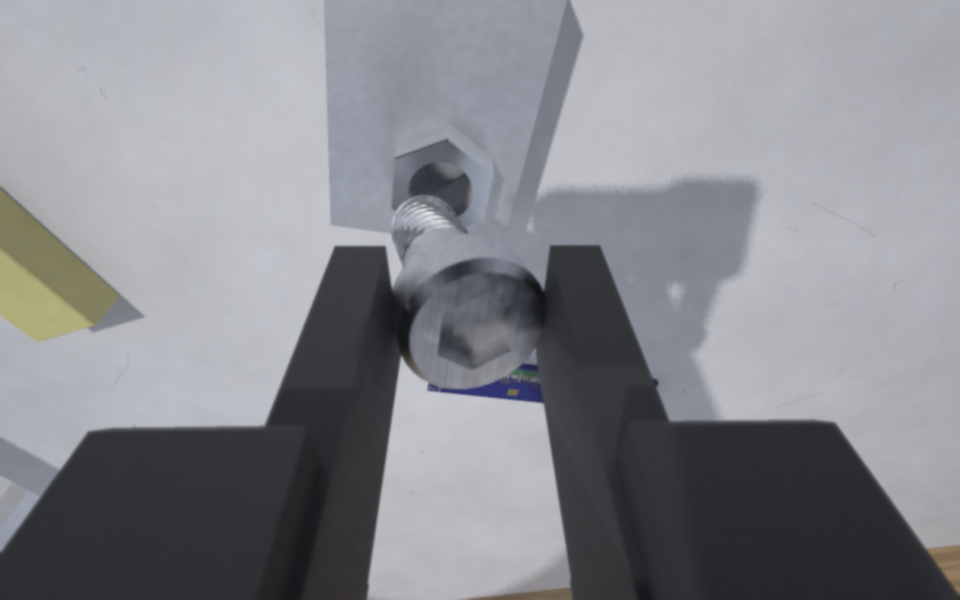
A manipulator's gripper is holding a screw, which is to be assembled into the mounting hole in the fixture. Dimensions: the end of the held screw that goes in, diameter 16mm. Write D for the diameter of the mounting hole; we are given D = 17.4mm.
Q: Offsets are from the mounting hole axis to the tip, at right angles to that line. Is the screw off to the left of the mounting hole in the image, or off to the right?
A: It's off to the left.

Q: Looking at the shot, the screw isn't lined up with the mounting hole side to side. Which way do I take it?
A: Right

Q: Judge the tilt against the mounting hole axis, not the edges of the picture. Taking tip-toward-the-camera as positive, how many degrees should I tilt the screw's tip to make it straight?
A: 12 degrees

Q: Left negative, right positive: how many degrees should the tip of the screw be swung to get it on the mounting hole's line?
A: 14°

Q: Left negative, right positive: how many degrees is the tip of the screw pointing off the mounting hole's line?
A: -14°
